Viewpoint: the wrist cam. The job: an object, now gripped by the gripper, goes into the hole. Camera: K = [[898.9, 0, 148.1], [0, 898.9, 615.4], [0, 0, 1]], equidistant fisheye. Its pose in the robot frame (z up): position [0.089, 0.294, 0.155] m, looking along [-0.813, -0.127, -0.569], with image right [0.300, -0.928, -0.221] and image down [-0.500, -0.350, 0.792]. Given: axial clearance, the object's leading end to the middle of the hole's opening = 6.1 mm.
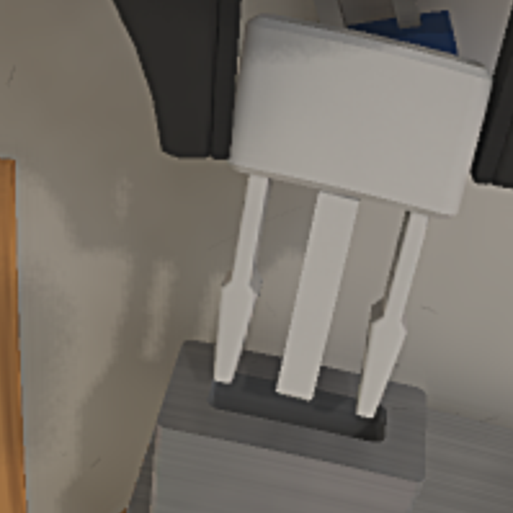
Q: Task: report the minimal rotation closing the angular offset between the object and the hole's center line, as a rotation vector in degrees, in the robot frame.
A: [3, -11, 1]
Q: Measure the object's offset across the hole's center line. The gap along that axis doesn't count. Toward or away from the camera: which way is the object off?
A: Toward the camera
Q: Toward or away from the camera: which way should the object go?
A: Away from the camera
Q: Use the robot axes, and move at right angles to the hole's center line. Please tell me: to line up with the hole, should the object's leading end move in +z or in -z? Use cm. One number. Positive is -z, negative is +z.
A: 0.3
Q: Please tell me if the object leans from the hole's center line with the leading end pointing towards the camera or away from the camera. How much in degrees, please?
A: 12° towards
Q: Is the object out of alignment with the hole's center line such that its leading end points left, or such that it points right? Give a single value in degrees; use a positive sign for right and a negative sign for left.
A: -1
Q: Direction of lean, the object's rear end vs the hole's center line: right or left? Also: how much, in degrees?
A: 1° right
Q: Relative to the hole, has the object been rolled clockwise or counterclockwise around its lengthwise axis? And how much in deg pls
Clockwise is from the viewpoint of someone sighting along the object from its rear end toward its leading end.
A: 2° clockwise
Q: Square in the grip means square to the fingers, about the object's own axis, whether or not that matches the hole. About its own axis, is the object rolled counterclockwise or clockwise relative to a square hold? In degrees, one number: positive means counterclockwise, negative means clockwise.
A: -11
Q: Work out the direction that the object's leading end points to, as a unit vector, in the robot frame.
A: [-0.95, -0.23, 0.20]
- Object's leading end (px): [295, 386]
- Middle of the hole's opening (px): [298, 405]
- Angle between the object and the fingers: 21°
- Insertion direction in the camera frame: [-0.05, 0.57, 0.82]
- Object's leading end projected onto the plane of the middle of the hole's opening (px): [288, 419]
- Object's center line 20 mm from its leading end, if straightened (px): [322, 261]
